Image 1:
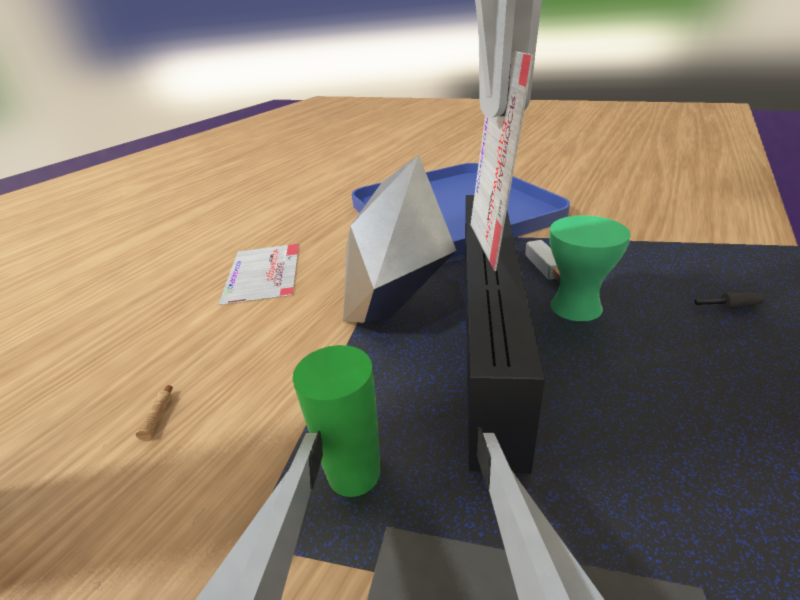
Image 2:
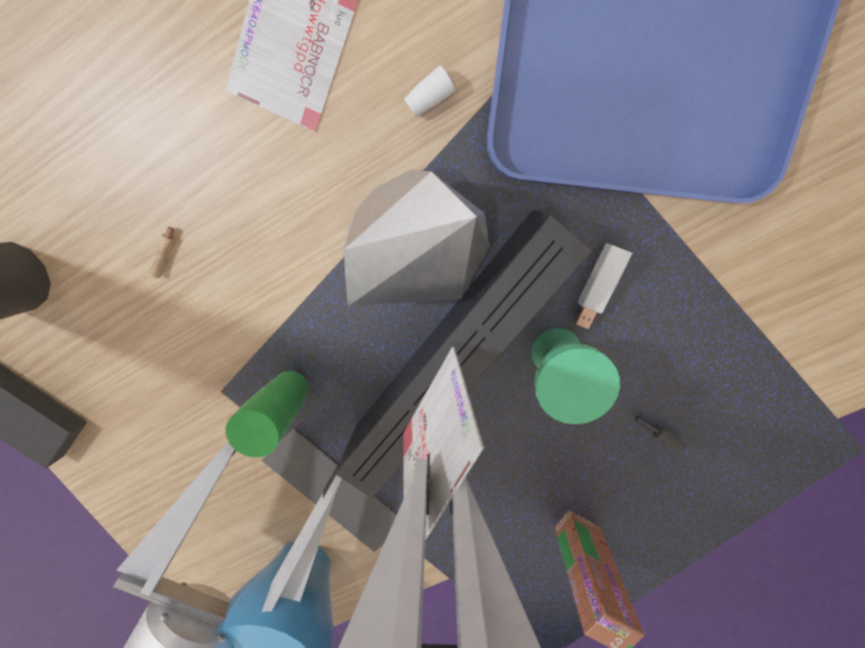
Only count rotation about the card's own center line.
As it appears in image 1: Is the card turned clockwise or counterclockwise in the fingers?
Clockwise
